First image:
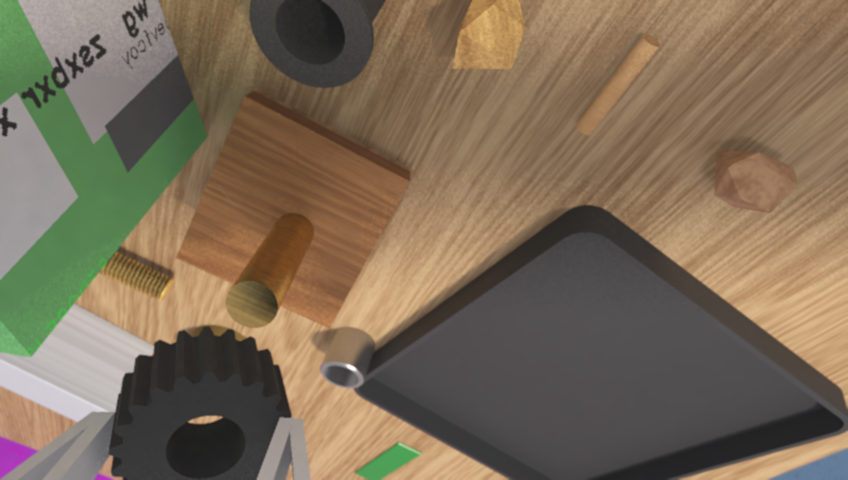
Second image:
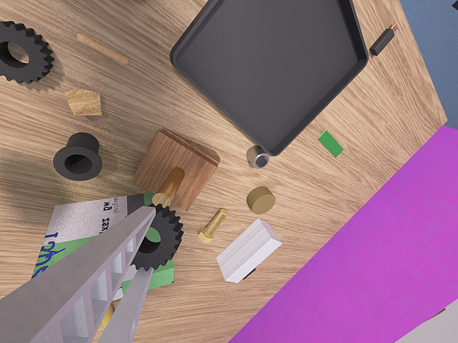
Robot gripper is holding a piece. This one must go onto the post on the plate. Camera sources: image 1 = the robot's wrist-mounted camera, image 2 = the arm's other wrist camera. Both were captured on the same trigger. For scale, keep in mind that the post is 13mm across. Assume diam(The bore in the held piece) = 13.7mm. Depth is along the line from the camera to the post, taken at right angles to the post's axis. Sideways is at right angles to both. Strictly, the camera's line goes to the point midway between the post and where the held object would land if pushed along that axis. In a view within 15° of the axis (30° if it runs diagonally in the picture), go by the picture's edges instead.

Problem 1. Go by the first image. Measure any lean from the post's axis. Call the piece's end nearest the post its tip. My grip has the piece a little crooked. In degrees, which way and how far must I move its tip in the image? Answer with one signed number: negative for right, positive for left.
-17°

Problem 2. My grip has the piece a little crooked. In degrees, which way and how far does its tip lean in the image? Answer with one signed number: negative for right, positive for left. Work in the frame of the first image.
17°

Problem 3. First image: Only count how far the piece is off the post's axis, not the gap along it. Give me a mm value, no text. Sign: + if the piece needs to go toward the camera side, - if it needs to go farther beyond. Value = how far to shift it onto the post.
6

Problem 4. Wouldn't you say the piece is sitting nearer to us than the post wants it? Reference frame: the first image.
No

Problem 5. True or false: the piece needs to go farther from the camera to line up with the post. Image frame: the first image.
False
